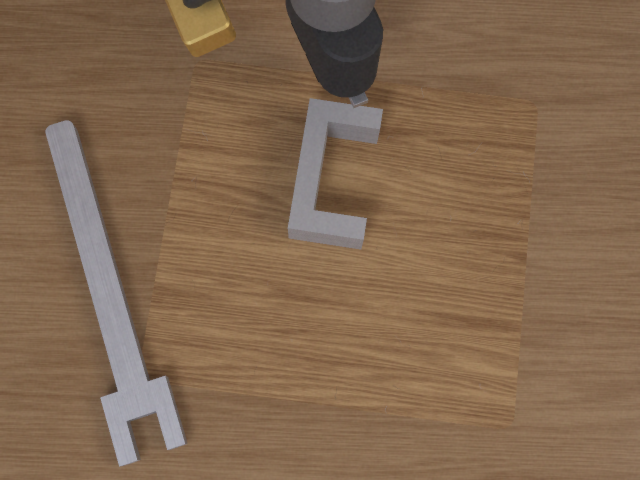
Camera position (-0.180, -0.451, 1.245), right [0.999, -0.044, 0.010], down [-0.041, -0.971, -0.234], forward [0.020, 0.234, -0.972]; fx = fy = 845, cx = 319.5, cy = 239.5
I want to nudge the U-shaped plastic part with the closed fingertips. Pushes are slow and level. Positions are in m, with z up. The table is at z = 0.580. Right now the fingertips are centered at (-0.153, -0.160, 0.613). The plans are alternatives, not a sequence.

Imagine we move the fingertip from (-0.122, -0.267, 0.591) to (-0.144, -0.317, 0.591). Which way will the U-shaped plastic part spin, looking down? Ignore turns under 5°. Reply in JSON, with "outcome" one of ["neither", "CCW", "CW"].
{"outcome": "CW"}

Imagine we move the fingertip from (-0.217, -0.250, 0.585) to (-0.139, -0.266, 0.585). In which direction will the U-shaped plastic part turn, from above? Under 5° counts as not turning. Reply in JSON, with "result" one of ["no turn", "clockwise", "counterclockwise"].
{"result": "counterclockwise"}

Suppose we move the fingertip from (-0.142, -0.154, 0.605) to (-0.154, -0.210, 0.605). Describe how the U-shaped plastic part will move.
It slides along with almost no turn.

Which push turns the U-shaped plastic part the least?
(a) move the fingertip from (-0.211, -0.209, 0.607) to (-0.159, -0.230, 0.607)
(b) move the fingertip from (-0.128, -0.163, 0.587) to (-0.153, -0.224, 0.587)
(b)

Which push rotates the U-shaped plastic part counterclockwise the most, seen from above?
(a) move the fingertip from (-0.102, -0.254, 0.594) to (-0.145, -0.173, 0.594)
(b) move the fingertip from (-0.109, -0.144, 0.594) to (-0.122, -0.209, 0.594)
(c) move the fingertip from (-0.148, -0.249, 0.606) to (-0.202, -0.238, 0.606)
(a)
